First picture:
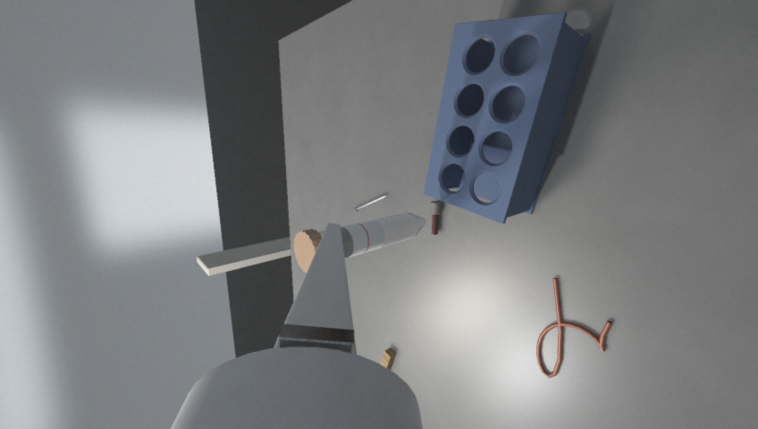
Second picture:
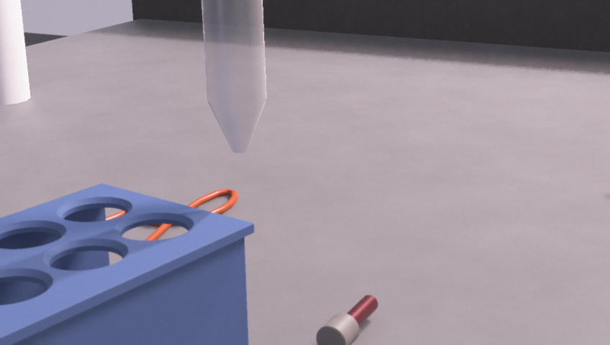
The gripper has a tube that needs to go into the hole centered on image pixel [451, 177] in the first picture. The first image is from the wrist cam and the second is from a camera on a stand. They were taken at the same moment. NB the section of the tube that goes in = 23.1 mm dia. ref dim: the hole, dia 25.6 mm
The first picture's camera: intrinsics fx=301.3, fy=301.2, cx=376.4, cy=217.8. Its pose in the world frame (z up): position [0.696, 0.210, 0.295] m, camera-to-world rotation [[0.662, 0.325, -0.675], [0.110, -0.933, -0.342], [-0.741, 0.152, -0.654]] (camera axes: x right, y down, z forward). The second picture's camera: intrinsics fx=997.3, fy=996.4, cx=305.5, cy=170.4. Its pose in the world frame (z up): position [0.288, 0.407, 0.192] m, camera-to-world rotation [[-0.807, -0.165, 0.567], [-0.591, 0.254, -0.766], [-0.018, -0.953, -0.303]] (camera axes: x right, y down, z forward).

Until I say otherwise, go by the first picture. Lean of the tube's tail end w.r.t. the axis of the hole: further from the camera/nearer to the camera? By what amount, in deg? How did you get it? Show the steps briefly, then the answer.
Tip at [423, 221]
50 mm back along its center line: [385, 231]
If it were straight, that would be at [384, 231]
The difference has a component of 0.6 px nearer to the camera
At about 0.82 px/mm, that's 0.6 / 0.82 = 0.7 mm
Its tail end leans asin(0.7 / 50) = 1° that way, so its tip points further from the camera
Answer: 1° nearer
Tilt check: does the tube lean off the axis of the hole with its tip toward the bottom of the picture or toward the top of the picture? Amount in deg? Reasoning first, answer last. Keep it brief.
Tip at [423, 221]
50 mm back along its center line: [385, 231]
If it were straight, that would be at [384, 231]
The difference has a component of 0.4 px toward the bottom of the picture
At about 1.21 px/mm, that's 0.4 / 1.21 = 0.3 mm
Its tail end leans asin(0.3 / 50) = 0° that way
Answer: 0°
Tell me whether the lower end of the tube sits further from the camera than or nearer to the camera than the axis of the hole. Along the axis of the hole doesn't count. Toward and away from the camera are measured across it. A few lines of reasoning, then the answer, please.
The first picture: tip at [423, 221], hole at [451, 177]
The second picture: tip at [239, 151], hole at [154, 226]
Let g be the gap along the axis, d the offset away from the first picture's camera, and s the offset downward in the first picture
s ≈ 34.7 mm
In the first picture it looks 28.6 mm out along the axis: 0.56 g + 0.82 d - 0.09 s = 28.6
In the second picture it looks 27.2 mm out along the axis: 0.94 g - 0.12 d + 0.33 s = 27.2
Solving: g = 20.0 mm, d = 25.1 mm
Answer: further
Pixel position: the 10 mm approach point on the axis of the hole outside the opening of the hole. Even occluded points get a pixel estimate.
[445, 178]
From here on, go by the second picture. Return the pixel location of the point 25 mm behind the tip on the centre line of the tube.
[236, 89]
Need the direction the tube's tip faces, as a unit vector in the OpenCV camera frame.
[0.03, 0.96, 0.29]
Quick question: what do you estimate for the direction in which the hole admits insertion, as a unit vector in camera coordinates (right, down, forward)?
[0.02, 0.95, 0.30]
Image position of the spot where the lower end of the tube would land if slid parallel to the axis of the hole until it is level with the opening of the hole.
[241, 198]
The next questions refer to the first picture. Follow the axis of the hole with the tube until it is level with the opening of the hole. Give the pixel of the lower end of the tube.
[436, 218]
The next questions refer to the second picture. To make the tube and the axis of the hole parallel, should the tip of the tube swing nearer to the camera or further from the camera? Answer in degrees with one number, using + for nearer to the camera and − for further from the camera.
-1
